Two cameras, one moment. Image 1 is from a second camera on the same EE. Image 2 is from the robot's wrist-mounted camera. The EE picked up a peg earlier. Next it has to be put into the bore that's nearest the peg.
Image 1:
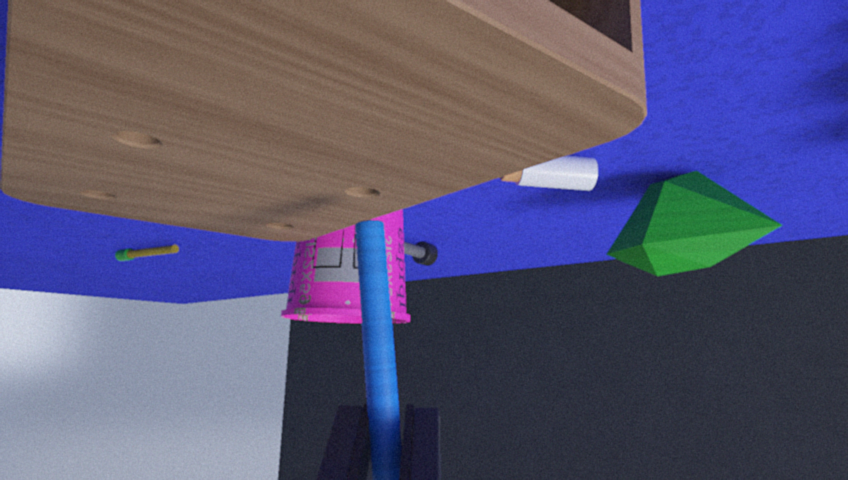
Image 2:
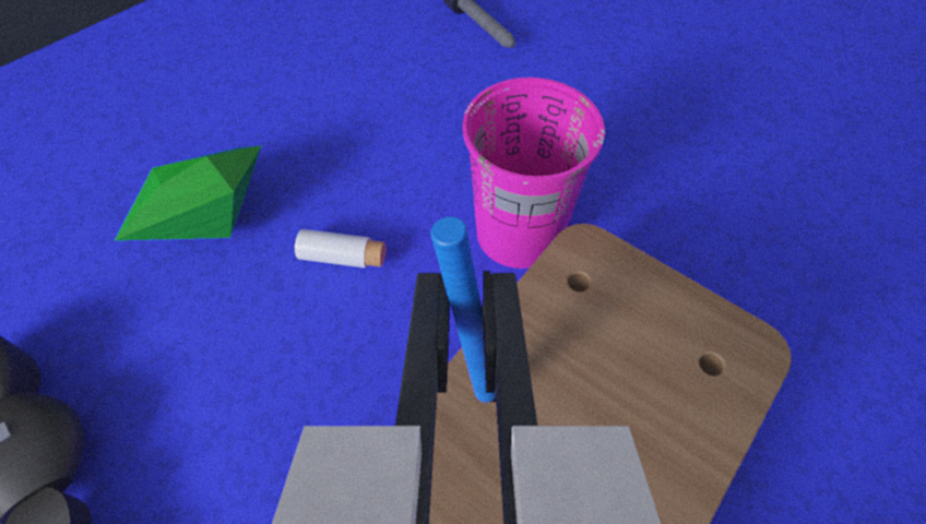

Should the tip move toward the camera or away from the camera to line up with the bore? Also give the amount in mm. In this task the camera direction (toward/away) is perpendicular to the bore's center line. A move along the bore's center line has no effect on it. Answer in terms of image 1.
away, 4 mm

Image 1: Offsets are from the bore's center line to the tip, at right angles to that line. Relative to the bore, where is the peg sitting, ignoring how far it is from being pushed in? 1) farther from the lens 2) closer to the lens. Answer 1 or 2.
2

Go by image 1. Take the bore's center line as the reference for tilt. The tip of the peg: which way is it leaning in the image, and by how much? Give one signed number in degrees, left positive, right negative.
7°
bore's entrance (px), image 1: x=362, y=192
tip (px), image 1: x=369, y=222
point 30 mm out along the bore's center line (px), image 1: x=355, y=329
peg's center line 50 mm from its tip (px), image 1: x=387, y=470
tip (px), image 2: x=486, y=391
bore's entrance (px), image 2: x=493, y=389
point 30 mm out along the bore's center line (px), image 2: x=498, y=344
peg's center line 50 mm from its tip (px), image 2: x=463, y=294
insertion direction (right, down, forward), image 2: [0.00, 0.54, 0.84]
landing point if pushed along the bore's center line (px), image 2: x=485, y=401
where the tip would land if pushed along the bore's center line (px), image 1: x=371, y=187

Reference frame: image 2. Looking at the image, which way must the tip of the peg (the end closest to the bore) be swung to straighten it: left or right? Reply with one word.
left

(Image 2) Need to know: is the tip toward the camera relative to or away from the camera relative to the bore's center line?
toward

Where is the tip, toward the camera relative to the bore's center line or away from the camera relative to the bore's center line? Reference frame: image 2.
toward
